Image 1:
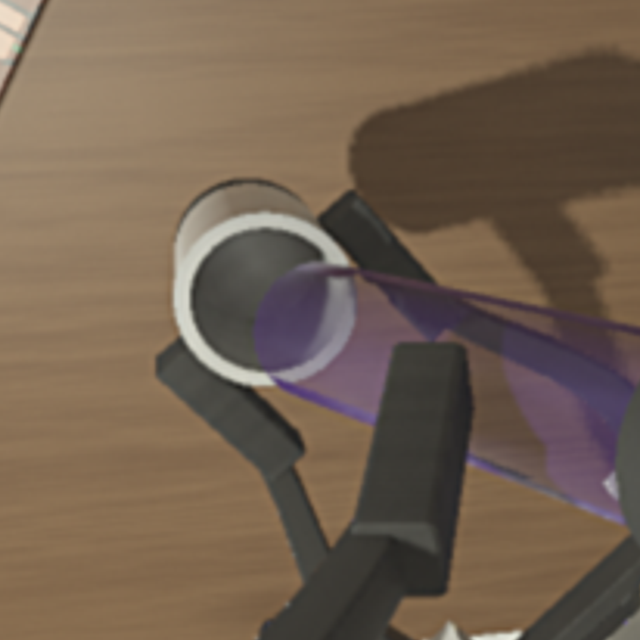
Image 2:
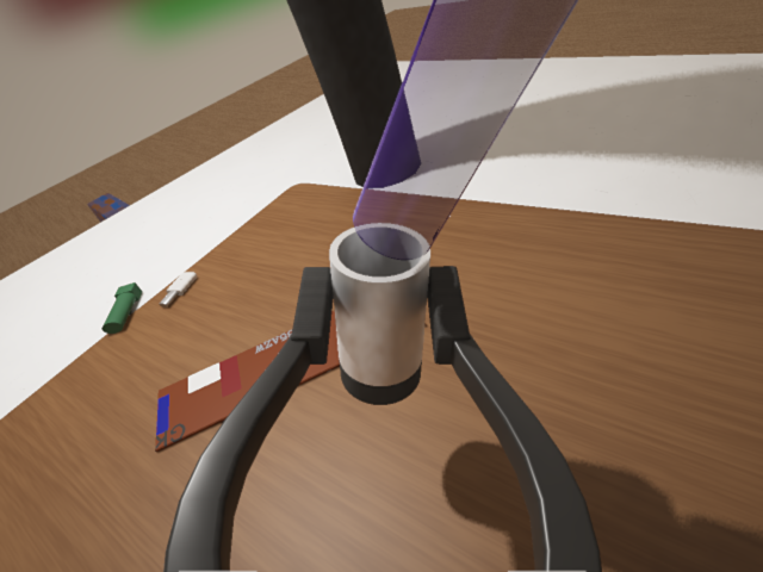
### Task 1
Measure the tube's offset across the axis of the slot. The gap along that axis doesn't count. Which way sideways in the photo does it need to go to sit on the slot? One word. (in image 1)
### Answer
left
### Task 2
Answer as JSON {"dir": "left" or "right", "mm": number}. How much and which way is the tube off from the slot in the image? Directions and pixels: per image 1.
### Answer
{"dir": "right", "mm": 7.8}
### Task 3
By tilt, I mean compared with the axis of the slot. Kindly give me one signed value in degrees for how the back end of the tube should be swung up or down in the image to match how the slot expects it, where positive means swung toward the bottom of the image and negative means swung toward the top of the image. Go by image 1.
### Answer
+2.2°
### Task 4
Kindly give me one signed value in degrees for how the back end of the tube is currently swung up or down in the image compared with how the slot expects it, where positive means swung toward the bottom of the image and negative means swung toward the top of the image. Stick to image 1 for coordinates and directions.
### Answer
-2.2°
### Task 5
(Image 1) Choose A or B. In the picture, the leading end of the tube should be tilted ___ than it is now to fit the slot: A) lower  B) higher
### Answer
B
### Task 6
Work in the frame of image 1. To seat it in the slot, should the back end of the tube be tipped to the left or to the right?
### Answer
left
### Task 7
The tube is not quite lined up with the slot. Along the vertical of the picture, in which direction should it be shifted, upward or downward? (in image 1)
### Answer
Upward
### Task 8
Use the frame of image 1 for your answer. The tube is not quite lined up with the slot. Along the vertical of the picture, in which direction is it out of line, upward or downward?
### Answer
Downward
